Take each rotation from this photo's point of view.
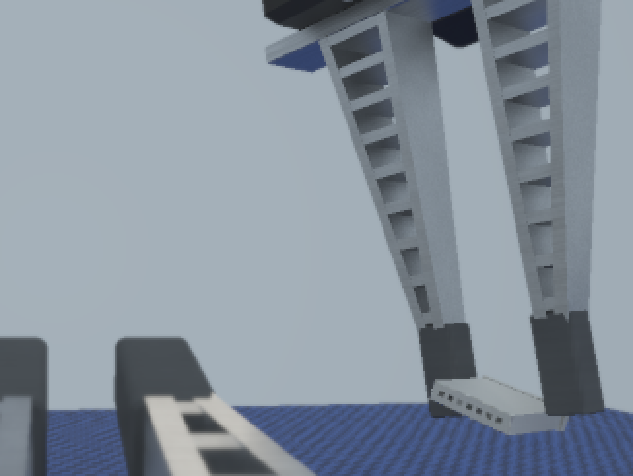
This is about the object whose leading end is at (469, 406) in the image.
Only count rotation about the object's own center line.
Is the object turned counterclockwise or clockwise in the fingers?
Clockwise
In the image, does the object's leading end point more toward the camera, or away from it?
Toward
